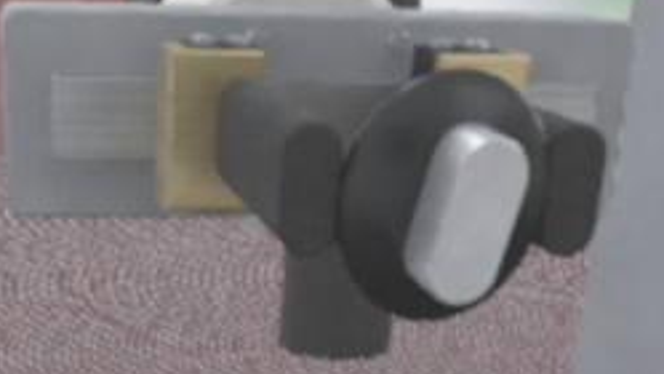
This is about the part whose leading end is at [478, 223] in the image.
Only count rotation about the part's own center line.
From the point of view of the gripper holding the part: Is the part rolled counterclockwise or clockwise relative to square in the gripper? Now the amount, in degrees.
Counterclockwise, 12°
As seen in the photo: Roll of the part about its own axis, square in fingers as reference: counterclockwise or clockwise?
Clockwise
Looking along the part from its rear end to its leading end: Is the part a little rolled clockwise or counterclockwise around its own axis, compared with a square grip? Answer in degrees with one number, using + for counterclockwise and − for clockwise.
+12
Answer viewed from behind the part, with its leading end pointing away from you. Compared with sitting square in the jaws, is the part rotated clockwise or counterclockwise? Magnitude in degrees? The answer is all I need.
Counterclockwise, 12°
